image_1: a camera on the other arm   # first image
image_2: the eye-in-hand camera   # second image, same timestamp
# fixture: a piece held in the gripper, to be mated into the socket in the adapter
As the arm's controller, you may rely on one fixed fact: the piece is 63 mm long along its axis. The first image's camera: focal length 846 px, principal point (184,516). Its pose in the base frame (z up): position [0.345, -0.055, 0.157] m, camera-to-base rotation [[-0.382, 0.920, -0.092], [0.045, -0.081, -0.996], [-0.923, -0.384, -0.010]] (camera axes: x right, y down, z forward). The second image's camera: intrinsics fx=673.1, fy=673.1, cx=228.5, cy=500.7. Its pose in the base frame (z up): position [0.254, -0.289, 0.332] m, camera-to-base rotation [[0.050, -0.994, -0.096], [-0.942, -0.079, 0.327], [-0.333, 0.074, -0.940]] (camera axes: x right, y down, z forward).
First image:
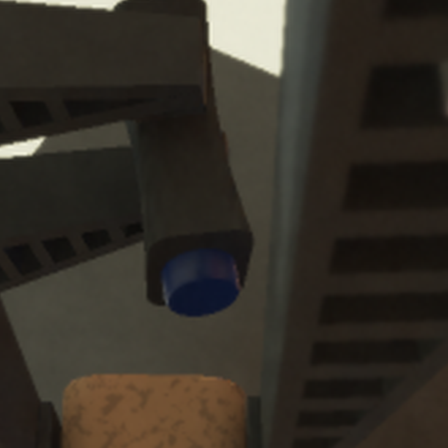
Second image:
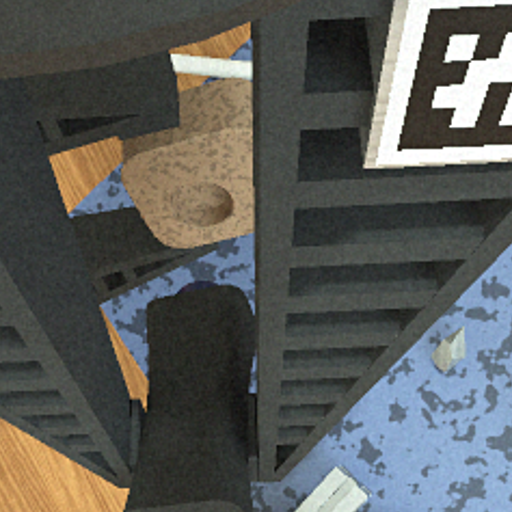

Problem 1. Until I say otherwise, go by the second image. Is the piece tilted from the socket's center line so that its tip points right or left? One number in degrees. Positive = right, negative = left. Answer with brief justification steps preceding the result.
Tip at (204,301)
50 mm back along its center line: (193,472)
If it were straight, that would be at (206,485)
The difference has a component of 12.2 px left
At about 4.41 px/mm, that's 12.2 / 4.41 = 2.8 mm
Its rear end leans asin(2.8 / 50) = 3° that way, so its tip points right
Answer: 3
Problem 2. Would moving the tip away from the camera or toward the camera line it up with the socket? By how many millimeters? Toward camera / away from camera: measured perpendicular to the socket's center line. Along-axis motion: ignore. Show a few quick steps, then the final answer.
The second image: tip at (204,301), socket at (202,206)
The first image: tip at (203,298), socket at (169,410)
Let g be the gap along the axis, d the offset away from the second image's camera, and s the offset to the right in the second image
s ≈ 0.2 mm
In the second image it looks 22.3 mm out along the axis: 0.74 g + 0.68 d = 22.3
In the first image it looks 6.8 mm across the axis (right is positive): 0.96 d + 0.29 s = 6.8
Solving: g = 23.7 mm, d = 7.0 mm
Answer: Toward, 7.0 mm
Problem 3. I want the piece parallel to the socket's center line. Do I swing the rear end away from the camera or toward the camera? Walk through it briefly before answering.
If it were straight, the piece would be seen about 55° from end-on
It's seen about 46° from end-on
Its rear end leans 55 - 46 = 9° toward the camera, so its tip points away from the camera
Answer: Away
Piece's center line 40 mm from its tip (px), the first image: (173,133)
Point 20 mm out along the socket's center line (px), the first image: (169,319)
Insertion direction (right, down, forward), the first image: [0.00, 0.96, -0.28]
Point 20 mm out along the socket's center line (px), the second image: (203,271)
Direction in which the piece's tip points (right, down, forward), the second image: [0.03, -0.89, 0.46]
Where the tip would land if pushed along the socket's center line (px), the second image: (203,226)
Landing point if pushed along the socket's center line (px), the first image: (204,407)
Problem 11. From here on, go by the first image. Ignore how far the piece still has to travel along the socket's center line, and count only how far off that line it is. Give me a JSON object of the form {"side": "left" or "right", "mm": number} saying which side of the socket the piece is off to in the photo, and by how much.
{"side": "right", "mm": 6.9}
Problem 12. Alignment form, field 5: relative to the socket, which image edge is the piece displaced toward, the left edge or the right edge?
Right edge
